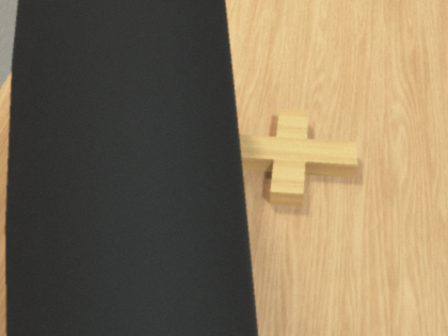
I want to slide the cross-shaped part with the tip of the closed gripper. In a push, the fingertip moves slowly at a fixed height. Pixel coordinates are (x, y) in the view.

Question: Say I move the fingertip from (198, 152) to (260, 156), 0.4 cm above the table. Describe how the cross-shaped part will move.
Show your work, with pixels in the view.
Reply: In the view, it goes mostly right.
The center of mass is at (290, 155).
The push's line passes through the center of mass.
Pushing right, through the center of mass, slides it with almost no turn.
Answer: It slides along with almost no turn.
